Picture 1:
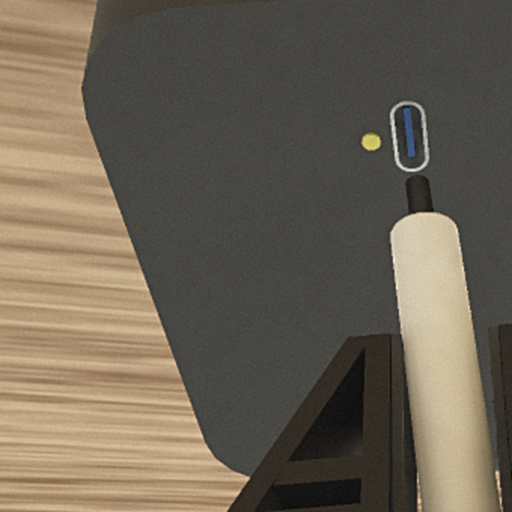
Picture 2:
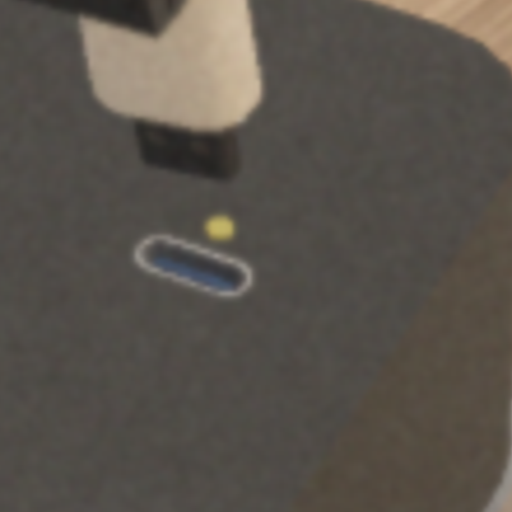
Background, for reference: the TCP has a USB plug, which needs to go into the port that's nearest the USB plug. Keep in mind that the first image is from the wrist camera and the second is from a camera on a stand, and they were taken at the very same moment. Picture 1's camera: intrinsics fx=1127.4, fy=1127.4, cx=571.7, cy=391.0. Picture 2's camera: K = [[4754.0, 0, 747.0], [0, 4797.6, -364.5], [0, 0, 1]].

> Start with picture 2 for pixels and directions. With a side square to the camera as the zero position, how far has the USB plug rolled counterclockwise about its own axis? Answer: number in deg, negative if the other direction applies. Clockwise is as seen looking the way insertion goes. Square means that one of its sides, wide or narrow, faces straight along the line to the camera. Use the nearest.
-33
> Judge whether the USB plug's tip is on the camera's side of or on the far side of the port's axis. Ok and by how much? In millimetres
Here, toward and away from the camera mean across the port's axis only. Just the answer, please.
camera's side, 0.2 mm
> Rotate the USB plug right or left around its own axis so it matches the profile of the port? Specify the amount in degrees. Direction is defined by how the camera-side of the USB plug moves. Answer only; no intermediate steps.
left, 2°
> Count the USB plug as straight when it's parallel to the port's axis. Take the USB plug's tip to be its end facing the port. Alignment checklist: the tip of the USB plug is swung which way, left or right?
right
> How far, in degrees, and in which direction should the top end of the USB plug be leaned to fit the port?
8° to the right
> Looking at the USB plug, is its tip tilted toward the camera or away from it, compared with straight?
toward
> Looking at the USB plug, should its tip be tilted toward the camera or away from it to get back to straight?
away
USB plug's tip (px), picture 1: (419, 200)
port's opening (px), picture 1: (409, 137)
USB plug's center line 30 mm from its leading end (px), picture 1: (452, 444)
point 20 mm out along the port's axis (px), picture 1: (425, 258)
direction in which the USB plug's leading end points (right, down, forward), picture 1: [-0.17, -0.84, 0.51]
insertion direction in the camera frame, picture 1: [-0.17, -0.76, 0.63]
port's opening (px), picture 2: (193, 266)
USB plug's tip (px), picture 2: (191, 165)
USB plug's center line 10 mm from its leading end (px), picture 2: (172, 63)
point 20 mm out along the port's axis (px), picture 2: (191, 75)
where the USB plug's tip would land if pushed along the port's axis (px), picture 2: (192, 267)
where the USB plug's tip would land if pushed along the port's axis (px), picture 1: (411, 137)
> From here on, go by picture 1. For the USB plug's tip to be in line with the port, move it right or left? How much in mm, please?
left, 0.2 mm
